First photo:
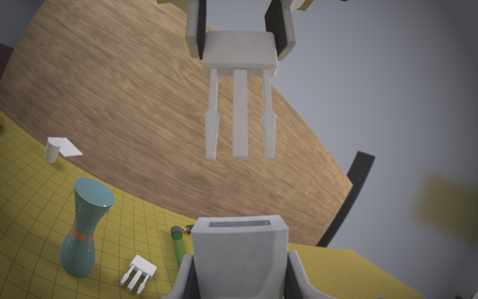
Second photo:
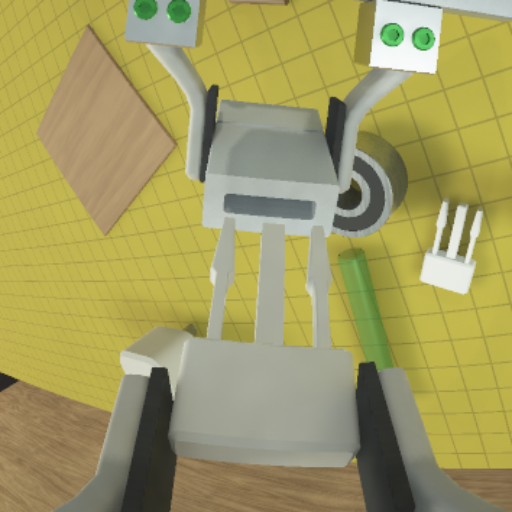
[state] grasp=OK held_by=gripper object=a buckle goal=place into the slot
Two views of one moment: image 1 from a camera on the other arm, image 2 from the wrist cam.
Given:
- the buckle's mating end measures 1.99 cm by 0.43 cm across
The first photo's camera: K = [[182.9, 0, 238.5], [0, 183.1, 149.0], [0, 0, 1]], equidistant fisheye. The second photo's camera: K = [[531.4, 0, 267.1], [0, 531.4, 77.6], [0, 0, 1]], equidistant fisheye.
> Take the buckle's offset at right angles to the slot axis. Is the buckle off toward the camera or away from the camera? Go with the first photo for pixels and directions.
toward the camera

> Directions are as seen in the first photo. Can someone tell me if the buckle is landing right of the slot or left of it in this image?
It's landing right of it.

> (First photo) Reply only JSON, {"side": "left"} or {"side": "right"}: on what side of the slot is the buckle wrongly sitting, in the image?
{"side": "right"}

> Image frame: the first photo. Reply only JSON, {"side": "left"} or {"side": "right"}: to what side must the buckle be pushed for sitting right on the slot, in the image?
{"side": "left"}

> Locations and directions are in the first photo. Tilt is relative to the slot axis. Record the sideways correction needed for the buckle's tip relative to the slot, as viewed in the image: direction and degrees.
Right, 2°

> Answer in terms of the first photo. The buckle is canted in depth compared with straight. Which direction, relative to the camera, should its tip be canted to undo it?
Away from the camera

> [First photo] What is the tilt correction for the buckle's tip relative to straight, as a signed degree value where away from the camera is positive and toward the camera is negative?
+8°
